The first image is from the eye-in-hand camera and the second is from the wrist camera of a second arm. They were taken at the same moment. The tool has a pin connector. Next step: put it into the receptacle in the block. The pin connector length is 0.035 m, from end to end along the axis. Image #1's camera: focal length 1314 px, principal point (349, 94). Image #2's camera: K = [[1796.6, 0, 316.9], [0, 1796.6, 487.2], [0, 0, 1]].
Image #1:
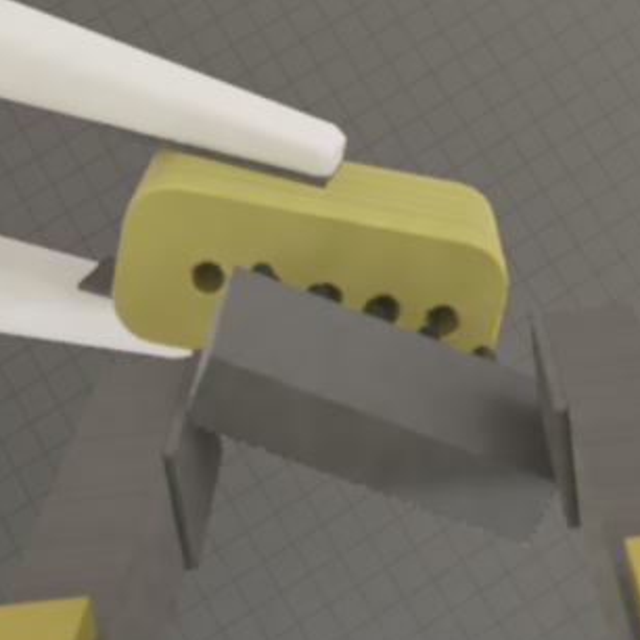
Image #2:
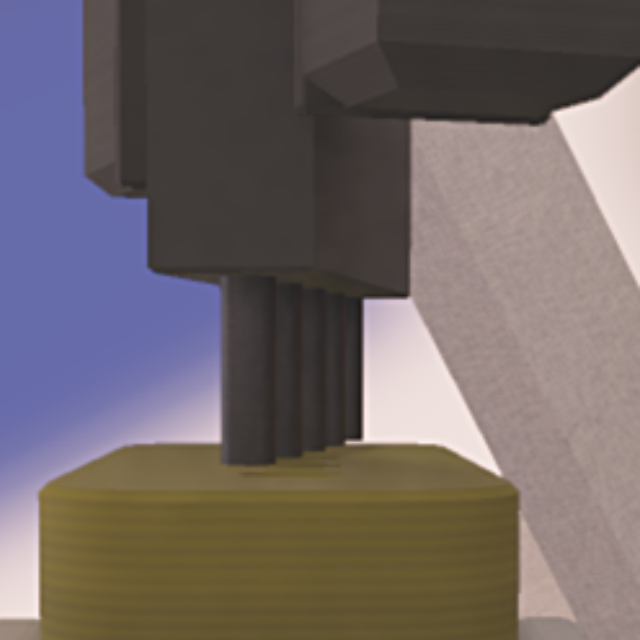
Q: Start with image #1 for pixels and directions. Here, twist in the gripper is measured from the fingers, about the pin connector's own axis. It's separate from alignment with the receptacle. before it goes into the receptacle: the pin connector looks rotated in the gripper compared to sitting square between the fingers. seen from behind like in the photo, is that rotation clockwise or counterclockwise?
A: clockwise
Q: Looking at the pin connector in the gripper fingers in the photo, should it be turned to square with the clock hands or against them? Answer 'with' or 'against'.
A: against
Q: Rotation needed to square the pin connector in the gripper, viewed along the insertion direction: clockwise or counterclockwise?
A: Counterclockwise
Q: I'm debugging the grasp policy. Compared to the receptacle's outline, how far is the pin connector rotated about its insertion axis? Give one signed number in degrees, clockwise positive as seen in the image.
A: 11°
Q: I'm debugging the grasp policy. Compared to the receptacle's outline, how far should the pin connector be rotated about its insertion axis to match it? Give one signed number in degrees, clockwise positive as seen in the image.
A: -11°
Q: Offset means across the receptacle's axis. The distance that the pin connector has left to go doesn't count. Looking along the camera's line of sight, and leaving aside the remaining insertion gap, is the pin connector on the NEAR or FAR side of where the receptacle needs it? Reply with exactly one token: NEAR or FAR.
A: FAR
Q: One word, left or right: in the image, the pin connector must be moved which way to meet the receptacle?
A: left
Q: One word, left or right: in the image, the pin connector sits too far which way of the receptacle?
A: right
